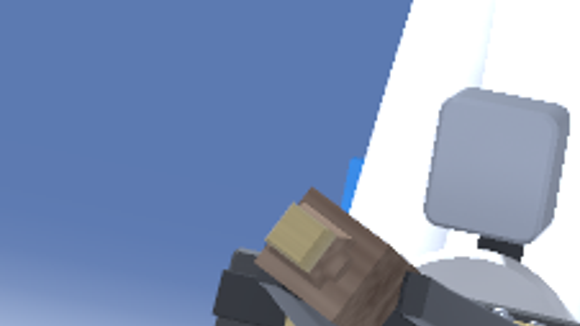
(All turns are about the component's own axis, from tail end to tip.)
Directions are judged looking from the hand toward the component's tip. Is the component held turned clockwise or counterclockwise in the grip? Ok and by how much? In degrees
24° counterclockwise
